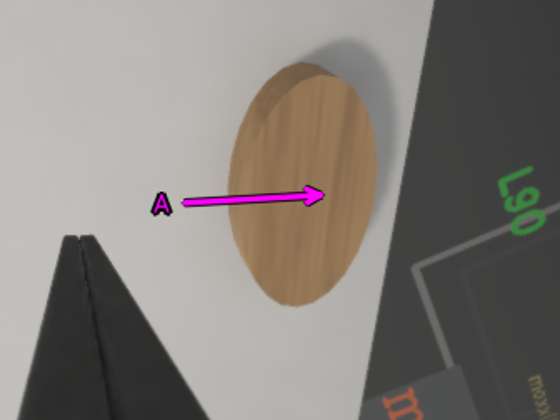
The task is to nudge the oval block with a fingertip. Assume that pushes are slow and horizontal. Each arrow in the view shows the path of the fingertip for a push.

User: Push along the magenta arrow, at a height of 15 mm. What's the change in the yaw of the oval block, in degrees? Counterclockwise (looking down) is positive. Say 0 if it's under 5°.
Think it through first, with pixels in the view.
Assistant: The push goes from (185, 202) to (320, 195).
In the view, it goes mostly right.
The center of mass is at (299, 190). Projected to the push's height, it's at (304, 196).
The push's line passes through the center of mass.
Pushing right, through the center of mass, slides it with almost no turn.
Answer: 0
